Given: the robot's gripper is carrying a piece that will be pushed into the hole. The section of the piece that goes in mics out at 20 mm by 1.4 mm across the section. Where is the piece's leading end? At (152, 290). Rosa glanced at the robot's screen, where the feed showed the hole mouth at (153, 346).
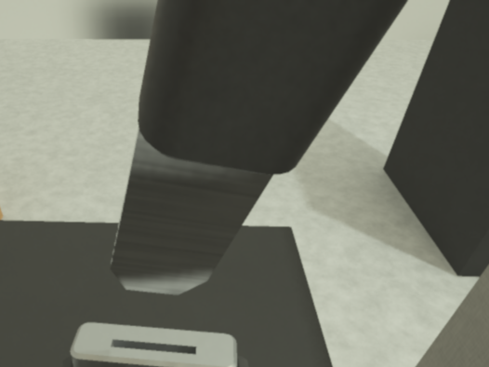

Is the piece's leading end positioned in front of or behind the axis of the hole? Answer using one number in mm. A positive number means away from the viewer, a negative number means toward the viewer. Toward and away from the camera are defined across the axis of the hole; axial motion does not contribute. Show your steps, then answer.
Tip at (152, 290), hole at (153, 346)
Gap along the axis ≈ 18.3 mm
Pushed straight in, it lands at (153, 346)
Its miss has a component of 0.4 px away from the viewer
Scale that way ≈ 3.1 px/mm
Offset = 0.4 / 3.1 = 0.1 mm
So: 0.1
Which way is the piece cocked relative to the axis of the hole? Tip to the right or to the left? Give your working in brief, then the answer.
Tip at (152, 290)
50 mm back along its center line: (236, 85)
If it were straight, that would be at (146, 22)
The difference has a component of 79.9 px to the right
At about 7.83 px/mm, that's 79.9 / 7.83 = 10.2 mm
Its rear end leans asin(10.2 / 50) = 12° that way, so its tip points to the left
So: left
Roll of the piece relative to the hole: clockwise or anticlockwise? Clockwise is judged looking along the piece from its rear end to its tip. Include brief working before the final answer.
Across its tip, its midline runs from (126, 288) to (177, 293)
Matched to the hole, that would run from (126, 284) to (177, 297)
So it's rolled about 9° anticlockwise
So: anticlockwise
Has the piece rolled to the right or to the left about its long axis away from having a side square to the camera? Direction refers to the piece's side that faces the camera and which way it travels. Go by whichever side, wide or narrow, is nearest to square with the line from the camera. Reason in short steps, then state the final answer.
Across its tip, its midline runs from (126, 288) to (177, 293)
Square to the camera, that would run from (127, 280) to (176, 300)
So it's rolled about 18° to the right
So: right
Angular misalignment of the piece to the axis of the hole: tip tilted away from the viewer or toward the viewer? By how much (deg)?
20° away
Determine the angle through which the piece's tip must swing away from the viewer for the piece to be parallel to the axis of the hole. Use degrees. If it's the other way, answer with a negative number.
-20
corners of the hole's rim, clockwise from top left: (112, 339), (196, 346), (195, 354), (110, 346)
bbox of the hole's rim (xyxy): [110, 339, 196, 354]
